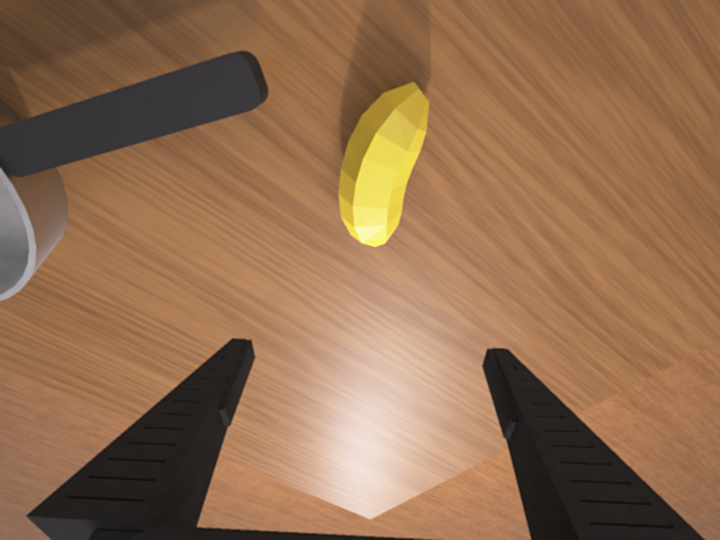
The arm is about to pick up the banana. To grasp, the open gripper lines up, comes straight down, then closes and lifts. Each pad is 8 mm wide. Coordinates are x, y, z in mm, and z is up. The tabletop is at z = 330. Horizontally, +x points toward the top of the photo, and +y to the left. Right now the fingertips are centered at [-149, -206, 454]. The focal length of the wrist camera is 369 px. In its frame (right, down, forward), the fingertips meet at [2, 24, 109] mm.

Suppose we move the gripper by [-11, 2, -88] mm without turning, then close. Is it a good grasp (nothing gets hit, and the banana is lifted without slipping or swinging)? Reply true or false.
false

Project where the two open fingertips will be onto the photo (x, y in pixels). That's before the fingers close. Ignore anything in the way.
[301, 236] and [435, 240]

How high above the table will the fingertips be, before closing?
37 mm

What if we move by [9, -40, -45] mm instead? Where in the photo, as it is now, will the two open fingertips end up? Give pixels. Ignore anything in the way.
[385, 248] and [566, 253]

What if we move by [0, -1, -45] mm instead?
[289, 264] and [460, 270]

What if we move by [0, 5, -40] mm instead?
[269, 271] and [445, 277]

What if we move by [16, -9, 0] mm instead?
[276, 306] and [528, 315]
